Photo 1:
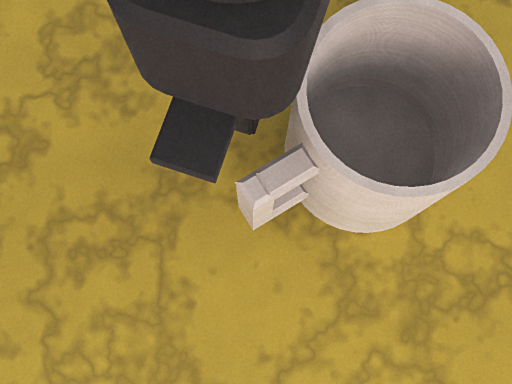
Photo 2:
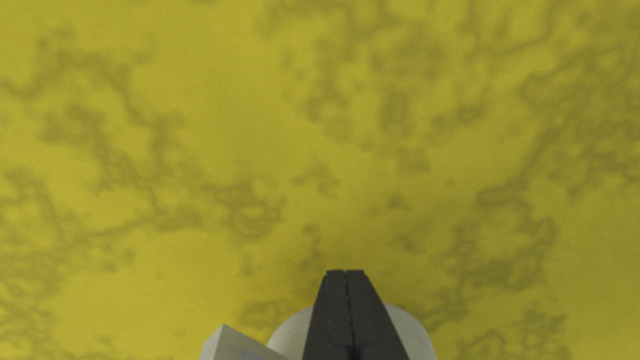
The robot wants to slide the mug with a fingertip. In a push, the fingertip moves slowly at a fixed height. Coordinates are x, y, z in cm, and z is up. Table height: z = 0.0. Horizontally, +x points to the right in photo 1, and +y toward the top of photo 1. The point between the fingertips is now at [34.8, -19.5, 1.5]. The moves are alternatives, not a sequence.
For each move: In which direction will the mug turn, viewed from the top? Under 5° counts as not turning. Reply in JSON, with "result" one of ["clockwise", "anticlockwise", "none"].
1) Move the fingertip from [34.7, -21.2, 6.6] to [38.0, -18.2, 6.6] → {"result": "clockwise"}
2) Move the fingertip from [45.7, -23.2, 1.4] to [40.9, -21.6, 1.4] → {"result": "none"}
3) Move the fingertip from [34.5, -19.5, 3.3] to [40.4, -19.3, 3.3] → {"result": "clockwise"}
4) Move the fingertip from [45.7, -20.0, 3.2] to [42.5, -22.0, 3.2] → {"result": "clockwise"}
